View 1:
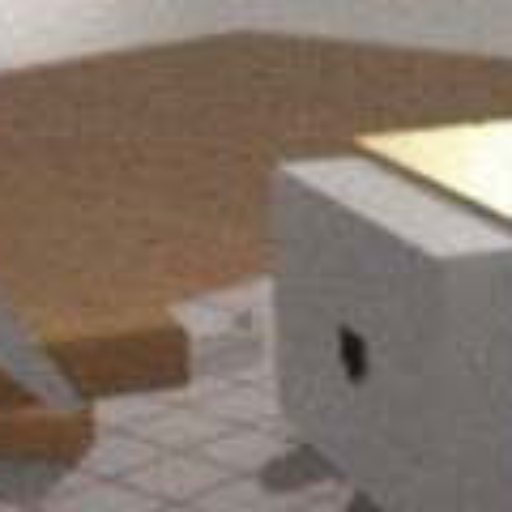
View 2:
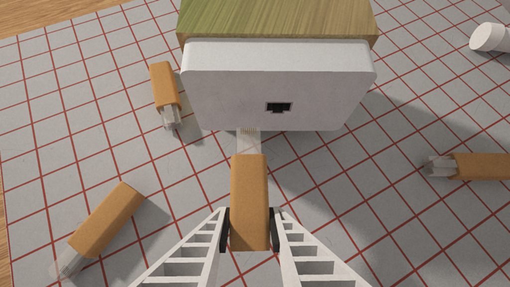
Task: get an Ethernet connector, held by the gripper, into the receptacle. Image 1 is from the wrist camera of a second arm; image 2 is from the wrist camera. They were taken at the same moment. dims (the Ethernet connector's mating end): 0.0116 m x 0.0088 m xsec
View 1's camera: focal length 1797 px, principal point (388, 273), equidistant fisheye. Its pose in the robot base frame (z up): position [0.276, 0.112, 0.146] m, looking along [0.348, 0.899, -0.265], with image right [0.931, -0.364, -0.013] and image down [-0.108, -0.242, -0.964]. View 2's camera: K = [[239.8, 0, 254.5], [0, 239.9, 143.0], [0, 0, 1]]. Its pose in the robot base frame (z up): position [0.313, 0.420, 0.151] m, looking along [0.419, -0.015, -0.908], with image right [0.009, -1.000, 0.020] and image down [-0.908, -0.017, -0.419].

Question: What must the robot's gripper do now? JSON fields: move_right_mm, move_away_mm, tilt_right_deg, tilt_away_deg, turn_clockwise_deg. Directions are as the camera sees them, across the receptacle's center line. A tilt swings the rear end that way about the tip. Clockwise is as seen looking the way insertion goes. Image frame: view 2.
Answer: {"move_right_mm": 15.6, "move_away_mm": 1.2, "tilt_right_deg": -1, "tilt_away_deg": 0, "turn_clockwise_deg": 0}
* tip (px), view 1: (254, 337)
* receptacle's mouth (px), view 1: (353, 351)
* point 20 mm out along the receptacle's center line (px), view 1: (249, 365)
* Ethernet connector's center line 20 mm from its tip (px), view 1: (152, 350)
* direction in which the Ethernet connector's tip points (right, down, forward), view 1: [0.92, -0.11, 0.38]
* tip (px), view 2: (248, 130)
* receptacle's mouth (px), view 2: (278, 106)
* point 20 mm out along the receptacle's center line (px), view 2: (280, 141)
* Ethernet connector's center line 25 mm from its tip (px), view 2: (249, 179)
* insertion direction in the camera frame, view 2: [-0.01, -0.91, 0.42]
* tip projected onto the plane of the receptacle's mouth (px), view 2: (248, 106)
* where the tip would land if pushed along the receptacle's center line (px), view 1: (323, 328)

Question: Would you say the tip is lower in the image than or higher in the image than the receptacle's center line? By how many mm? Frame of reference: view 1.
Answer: 5.1 mm higher

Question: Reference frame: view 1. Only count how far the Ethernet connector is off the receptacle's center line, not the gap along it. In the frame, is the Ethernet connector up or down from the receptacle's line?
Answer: It's up from the line in the frame.
